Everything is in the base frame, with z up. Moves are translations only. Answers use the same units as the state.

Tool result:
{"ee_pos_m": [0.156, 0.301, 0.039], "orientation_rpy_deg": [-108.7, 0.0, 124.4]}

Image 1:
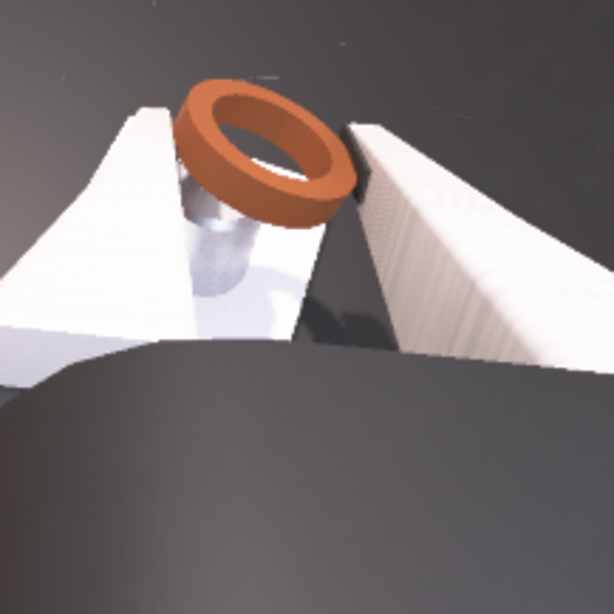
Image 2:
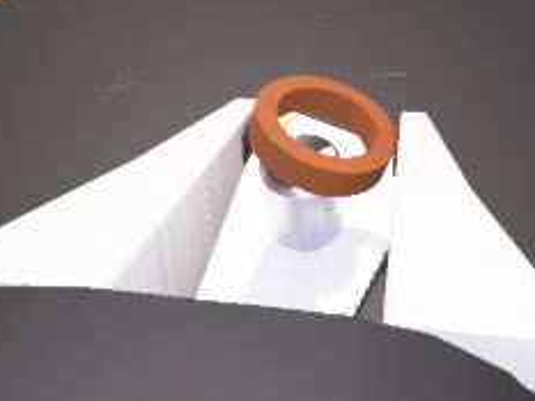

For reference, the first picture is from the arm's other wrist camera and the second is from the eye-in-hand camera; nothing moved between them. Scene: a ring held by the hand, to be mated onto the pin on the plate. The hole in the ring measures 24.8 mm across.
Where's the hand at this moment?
[0.156, 0.301, 0.039]
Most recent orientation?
[-108.7, 0.0, 124.4]
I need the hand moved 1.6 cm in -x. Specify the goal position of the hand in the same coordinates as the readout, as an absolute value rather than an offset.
[0.140, 0.301, 0.039]
